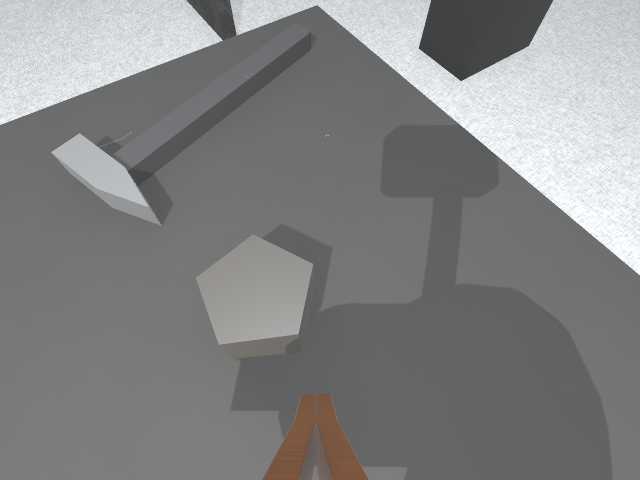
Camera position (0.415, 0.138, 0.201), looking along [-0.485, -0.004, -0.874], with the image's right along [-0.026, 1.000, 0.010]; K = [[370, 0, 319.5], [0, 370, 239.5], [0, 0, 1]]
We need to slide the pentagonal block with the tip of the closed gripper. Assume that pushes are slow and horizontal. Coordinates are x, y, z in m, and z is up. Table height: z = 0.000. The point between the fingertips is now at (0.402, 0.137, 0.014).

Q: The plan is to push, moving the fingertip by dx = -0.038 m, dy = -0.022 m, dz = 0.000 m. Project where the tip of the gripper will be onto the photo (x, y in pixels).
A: (275, 329)

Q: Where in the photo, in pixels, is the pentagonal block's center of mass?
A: (261, 301)

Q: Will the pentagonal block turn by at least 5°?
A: No

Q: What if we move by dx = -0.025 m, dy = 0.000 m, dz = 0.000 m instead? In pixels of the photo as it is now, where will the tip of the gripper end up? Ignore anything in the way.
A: (317, 356)
